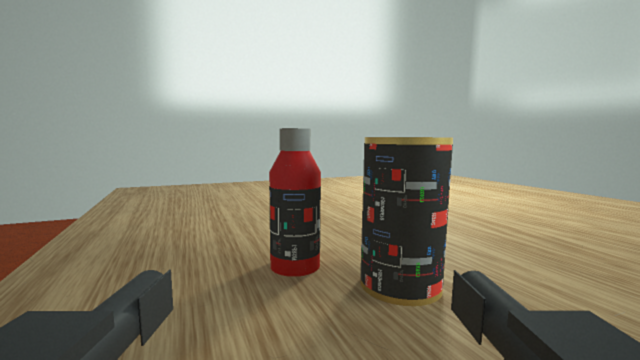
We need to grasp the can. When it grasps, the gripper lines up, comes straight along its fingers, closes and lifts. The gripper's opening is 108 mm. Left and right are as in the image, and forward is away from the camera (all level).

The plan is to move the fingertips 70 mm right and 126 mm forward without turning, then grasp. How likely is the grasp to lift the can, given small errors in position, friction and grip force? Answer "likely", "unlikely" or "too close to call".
likely

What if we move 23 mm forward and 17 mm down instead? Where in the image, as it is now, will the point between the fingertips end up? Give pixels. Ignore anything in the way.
(314, 299)

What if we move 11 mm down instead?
(313, 316)

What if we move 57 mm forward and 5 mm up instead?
(315, 231)

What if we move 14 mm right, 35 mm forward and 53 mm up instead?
(344, 148)

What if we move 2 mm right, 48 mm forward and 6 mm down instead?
(318, 256)

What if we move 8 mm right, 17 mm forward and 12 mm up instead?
(331, 243)

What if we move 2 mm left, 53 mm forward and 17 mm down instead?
(312, 272)

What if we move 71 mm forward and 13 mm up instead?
(315, 212)
